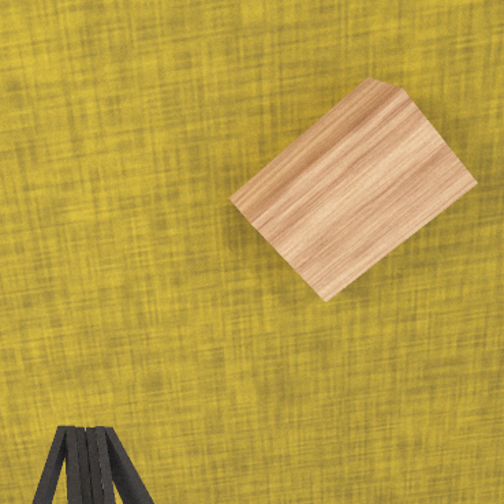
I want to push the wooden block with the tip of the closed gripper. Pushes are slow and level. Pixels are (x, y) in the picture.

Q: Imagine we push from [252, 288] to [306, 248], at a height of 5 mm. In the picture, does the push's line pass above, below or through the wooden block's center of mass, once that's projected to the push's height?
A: Below it

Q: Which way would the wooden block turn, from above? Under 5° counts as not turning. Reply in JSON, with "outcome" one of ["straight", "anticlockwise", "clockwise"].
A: {"outcome": "anticlockwise"}
